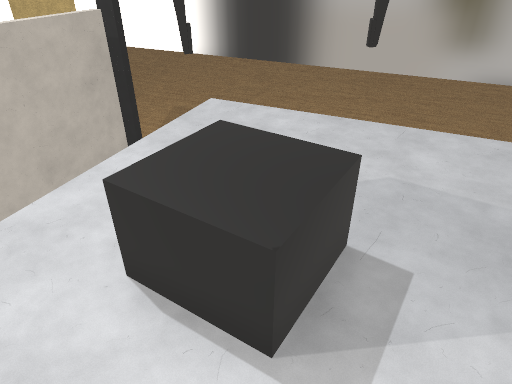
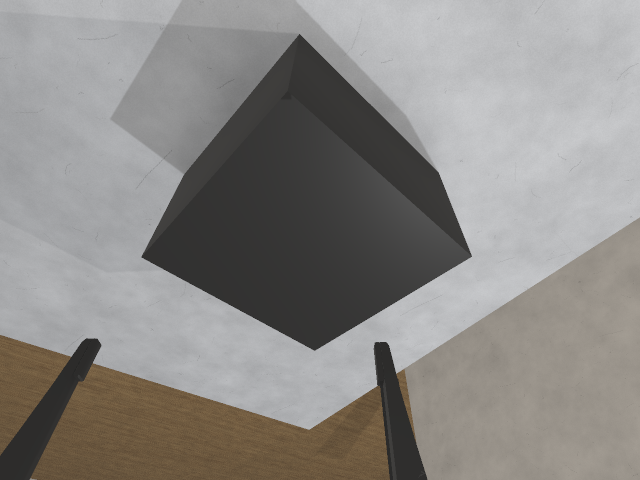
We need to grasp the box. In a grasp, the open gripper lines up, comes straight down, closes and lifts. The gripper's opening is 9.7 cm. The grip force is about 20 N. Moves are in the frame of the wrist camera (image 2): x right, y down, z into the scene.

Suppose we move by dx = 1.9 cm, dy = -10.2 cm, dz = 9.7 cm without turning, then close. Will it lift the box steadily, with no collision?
No

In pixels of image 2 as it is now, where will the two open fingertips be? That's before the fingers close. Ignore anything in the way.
(221, 130) and (383, 131)

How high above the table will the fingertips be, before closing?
5.2 cm

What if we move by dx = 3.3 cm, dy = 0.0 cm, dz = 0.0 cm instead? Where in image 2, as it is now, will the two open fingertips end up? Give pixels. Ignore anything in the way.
(192, 341) and (467, 344)

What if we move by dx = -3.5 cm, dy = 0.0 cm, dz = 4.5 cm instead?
(78, 316) and (285, 319)
